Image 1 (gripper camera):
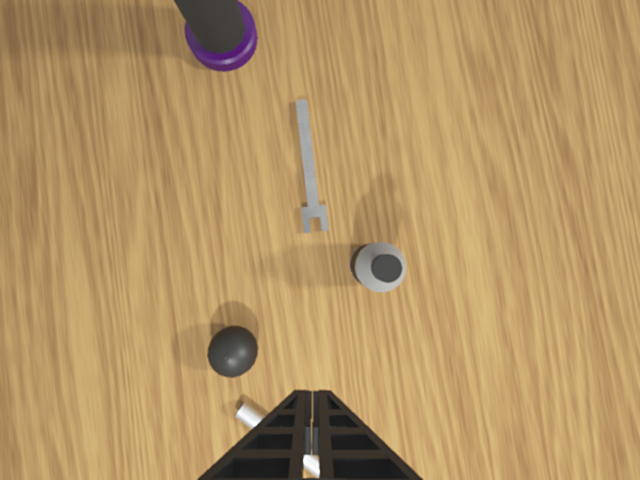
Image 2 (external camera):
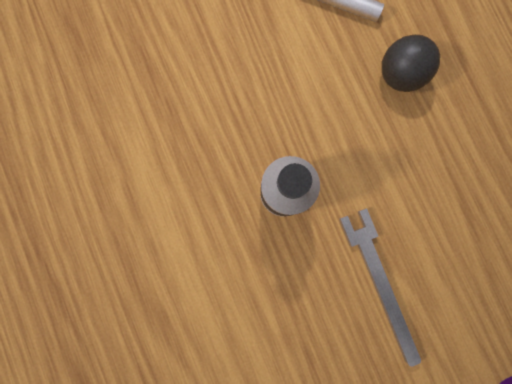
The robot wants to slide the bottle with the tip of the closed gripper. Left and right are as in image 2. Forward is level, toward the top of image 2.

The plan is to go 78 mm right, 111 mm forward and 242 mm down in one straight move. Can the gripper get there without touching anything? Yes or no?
Yes
